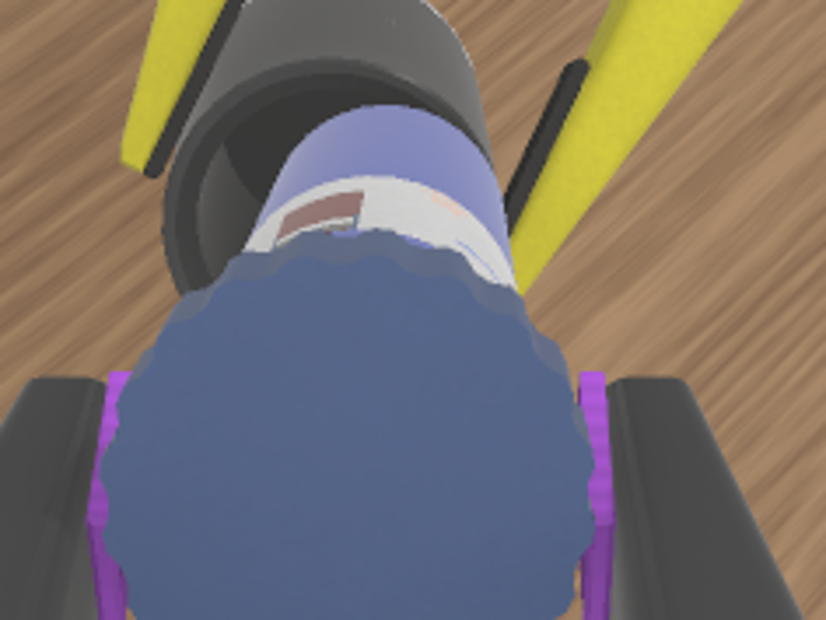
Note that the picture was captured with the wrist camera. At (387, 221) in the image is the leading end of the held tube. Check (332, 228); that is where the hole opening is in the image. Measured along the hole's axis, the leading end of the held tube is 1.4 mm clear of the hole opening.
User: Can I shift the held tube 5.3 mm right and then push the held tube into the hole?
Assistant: No. That move goes the wrong way. Tilt the held tube's back end 7 deg away from the camera, pivoting on its tip. Shift the held tube 5.3 mm left. Then slide it straight in.
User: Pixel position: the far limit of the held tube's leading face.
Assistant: (386, 325)
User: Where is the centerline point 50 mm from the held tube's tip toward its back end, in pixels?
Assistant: (373, 322)
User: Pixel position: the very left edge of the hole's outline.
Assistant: (196, 227)
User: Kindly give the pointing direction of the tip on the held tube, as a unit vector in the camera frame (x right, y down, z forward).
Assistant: [0.00, -0.26, 0.97]
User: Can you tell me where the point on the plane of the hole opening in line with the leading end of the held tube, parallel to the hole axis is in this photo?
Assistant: (387, 217)
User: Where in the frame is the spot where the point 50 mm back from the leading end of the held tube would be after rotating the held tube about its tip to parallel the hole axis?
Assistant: (393, 395)
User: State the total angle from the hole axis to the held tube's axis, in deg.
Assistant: 7 deg
